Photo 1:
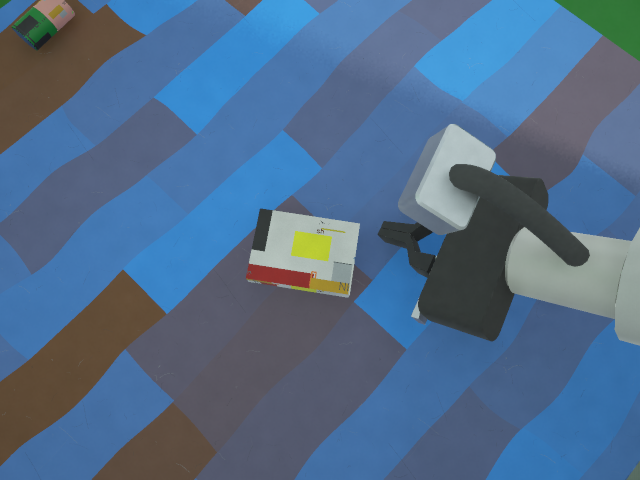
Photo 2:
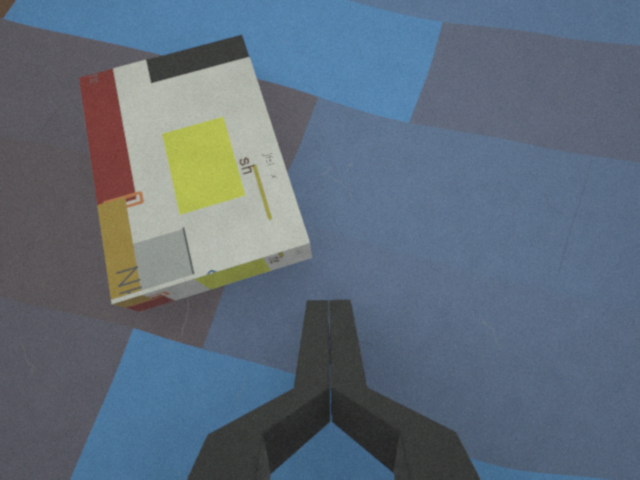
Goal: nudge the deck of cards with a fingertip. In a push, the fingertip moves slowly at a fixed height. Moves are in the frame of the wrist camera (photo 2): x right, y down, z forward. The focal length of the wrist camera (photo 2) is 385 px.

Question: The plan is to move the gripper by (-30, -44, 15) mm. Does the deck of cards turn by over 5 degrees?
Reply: Yes
